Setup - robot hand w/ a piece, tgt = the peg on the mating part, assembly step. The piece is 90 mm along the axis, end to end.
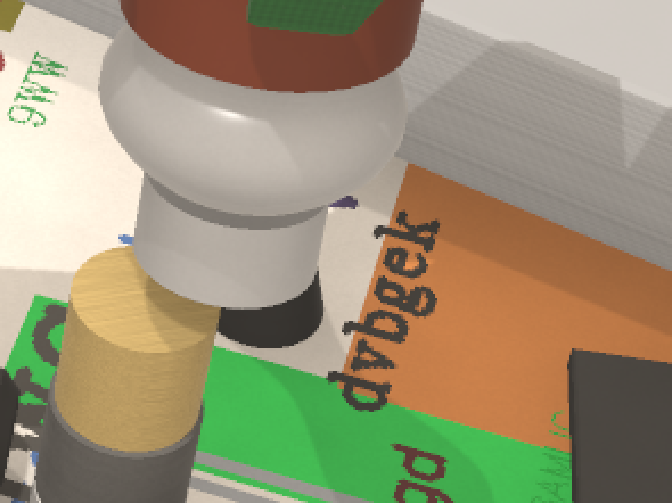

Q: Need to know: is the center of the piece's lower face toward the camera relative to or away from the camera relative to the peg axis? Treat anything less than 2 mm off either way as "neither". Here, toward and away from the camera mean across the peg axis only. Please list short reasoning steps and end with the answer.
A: Leading end at (224, 255), peg at (145, 298)
Gap along the axis ≈ 5.6 mm
Pushed straight on, it lands at (218, 281)
Its miss has a component of 30.9 px away from the camera
Scale that way ≈ 4.54 px/mm
Offset = 30.9 / 4.54 = 6.8 mm
=> Away
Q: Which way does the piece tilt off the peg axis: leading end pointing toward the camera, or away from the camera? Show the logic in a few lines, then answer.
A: If it were straight, the piece would be seen about 47° from end-on
It's seen about 56° from end-on
Its rear end leans 56 - 47 = 9° away from the camera, so its leading end points toward the camera
=> Toward
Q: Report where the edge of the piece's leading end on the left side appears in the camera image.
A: (133, 239)
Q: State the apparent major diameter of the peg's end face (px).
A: 151
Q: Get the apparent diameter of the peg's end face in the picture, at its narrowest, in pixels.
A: 104
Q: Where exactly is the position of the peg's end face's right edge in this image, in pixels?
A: (219, 313)
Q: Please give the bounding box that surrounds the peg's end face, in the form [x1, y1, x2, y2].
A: [71, 245, 220, 352]
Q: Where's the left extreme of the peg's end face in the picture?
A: (71, 283)
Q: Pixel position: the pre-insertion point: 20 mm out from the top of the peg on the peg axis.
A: (163, 204)
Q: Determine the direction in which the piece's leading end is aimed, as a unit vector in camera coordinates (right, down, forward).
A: [-0.07, 0.84, 0.53]
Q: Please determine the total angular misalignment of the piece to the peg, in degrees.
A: 9
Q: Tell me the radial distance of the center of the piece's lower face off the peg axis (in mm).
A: 12.4
